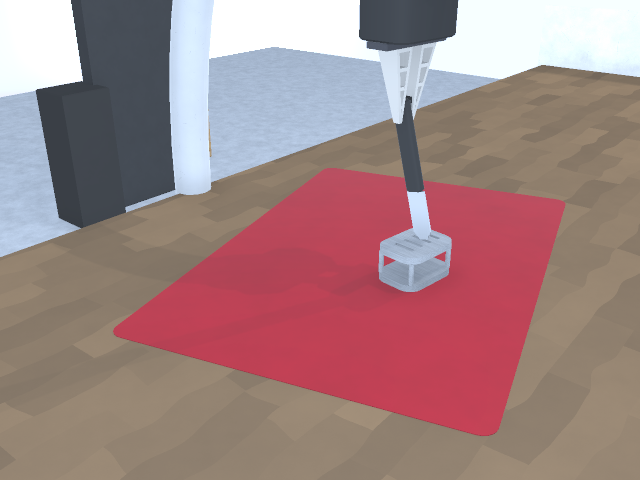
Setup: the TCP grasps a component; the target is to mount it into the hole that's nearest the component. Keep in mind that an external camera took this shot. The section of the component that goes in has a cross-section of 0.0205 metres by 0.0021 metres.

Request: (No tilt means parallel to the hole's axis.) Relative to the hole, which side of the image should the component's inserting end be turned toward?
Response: Left
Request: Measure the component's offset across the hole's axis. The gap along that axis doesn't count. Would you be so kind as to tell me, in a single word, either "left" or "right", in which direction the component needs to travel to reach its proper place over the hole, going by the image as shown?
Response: left
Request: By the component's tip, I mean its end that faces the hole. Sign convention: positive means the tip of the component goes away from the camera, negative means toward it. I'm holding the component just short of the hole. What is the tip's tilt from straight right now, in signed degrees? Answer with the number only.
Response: -7
